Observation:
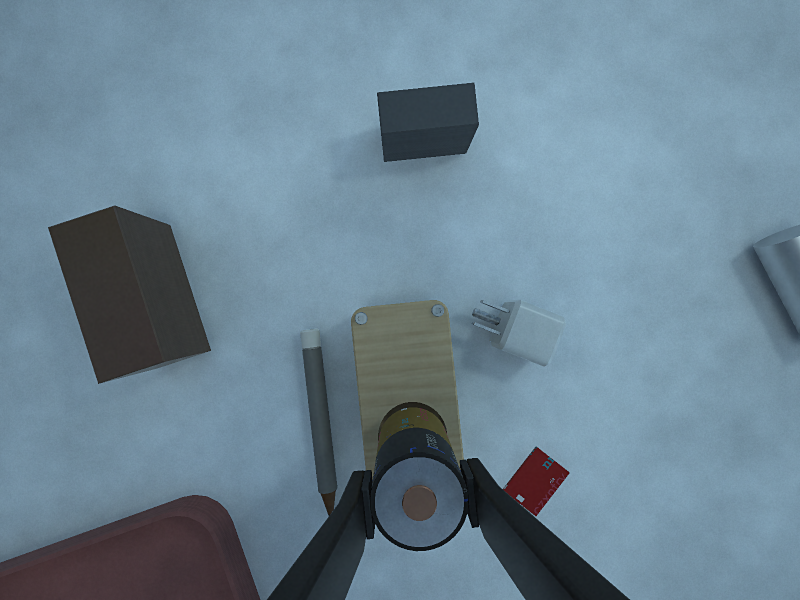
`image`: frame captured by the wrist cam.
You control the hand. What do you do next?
It's lined up and straight, so push it straight in.
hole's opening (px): [412, 436]
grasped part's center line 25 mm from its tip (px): [415, 461]
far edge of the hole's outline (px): [416, 471]
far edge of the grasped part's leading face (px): [416, 475]
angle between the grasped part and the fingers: 0°
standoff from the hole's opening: 6 mm
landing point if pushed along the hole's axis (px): [412, 437]
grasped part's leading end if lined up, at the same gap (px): [413, 440]
